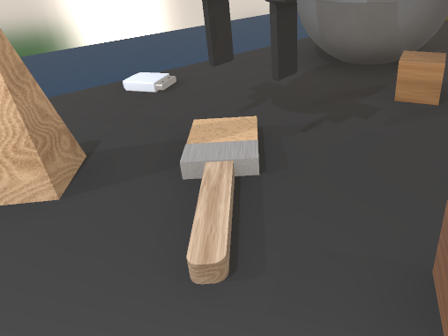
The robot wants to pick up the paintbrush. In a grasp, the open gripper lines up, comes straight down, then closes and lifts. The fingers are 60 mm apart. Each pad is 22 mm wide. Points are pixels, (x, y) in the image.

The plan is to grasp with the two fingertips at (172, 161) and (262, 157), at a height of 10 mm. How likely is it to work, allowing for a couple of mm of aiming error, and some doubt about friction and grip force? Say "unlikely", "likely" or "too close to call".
too close to call
